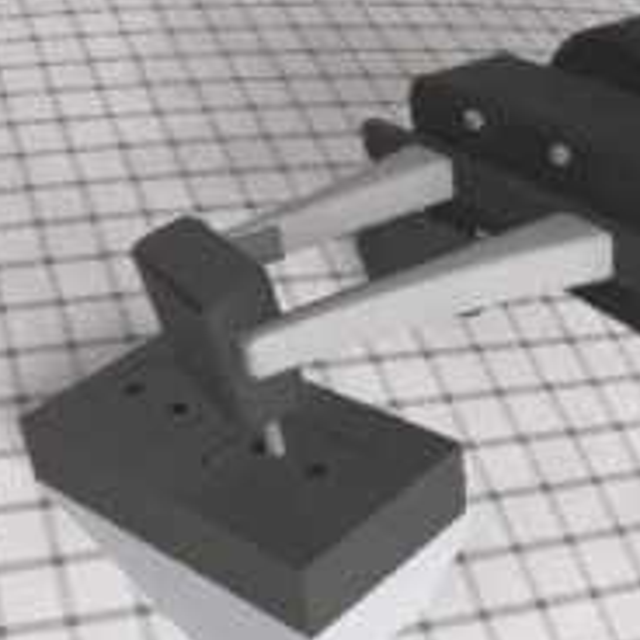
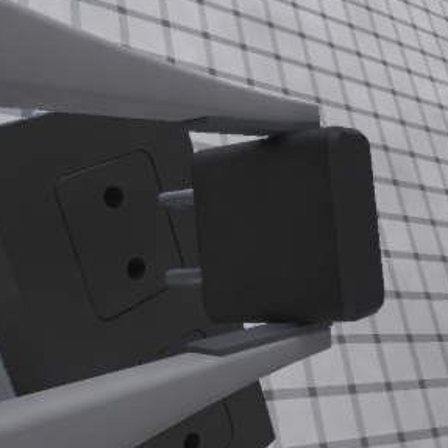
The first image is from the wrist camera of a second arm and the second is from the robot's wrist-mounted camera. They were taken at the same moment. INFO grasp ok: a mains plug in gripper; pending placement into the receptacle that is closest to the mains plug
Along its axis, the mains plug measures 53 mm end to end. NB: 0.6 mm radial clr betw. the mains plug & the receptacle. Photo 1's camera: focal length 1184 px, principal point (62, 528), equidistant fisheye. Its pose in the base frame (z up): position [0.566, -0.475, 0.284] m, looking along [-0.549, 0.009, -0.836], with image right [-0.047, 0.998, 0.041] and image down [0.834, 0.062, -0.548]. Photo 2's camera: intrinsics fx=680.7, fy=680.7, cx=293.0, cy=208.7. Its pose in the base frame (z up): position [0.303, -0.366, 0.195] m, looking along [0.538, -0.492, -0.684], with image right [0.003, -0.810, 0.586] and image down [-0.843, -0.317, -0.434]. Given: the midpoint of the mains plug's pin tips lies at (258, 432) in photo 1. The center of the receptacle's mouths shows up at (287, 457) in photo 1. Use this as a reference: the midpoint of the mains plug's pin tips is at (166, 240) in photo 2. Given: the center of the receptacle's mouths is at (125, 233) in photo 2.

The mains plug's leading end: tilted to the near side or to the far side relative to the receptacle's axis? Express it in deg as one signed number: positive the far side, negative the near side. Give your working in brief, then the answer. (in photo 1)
If it were straight, the mains plug would be seen about 57° from end-on
It's seen about 50° from end-on
Its tail end leans 57 - 50 = 7° to the near side, so its leading end points to the far side
So: 7
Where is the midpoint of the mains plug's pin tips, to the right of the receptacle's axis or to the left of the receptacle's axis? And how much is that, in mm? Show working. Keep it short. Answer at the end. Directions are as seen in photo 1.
Leading end at (258, 432), receptacle at (287, 457)
Gap along the axis ≈ 8.9 mm
Pushed straight in, it lands at (263, 461)
Its miss has a component of 23.9 px left
Scale that way ≈ 3.99 px/mm
Offset = 23.9 / 3.99 = 6.0 mm
So: Left, 6.0 mm
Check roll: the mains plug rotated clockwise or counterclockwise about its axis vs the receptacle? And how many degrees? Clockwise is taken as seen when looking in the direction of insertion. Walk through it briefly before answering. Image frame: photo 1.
Across its leading end, its midline runs from (251, 436) to (265, 428)
Matched to the receptacle, that would run from (253, 437) to (264, 427)
So it's rolled about 17° clockwise
So: Clockwise, 17°
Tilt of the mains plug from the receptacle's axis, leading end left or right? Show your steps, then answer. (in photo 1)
Leading end at (258, 432)
50 mm back along its center line: (198, 268)
If it were straight, that would be at (226, 249)
The difference has a component of 29.8 px left
At about 4.49 px/mm, that's 29.8 / 4.49 = 6.6 mm
Its tail end leans asin(6.6 / 50) = 8° that way, so its leading end points right
So: Right
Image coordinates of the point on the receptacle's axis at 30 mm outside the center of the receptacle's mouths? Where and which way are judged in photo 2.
(206, 231)
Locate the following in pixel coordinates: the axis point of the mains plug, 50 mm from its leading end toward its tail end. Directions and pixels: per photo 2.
(347, 222)
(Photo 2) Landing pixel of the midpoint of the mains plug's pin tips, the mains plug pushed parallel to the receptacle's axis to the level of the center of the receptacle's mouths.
(143, 240)
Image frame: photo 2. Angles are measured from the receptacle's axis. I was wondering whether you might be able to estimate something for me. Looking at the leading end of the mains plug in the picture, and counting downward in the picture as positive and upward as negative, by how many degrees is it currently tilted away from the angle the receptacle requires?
+4°
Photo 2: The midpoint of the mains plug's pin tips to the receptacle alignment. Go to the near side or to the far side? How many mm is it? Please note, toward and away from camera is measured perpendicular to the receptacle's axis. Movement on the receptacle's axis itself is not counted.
Near side, 5.7 mm
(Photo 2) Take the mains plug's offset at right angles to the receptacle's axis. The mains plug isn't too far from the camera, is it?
Yes, it is.
